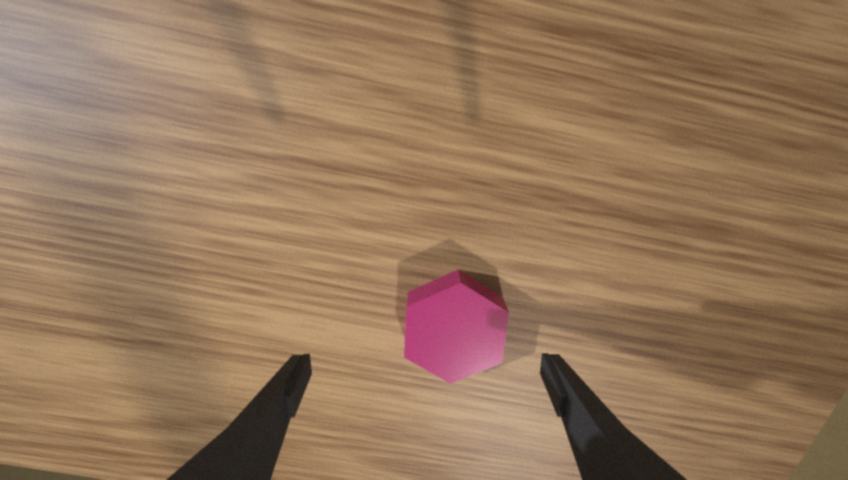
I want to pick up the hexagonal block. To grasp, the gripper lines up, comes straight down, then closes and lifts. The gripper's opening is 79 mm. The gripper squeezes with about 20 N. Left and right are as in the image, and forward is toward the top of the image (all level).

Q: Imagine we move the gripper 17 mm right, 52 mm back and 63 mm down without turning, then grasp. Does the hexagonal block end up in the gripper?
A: No

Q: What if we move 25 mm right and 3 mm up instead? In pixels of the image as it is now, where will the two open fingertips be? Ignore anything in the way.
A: (382, 368) and (615, 367)

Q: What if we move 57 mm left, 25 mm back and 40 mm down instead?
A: (212, 357) and (386, 356)
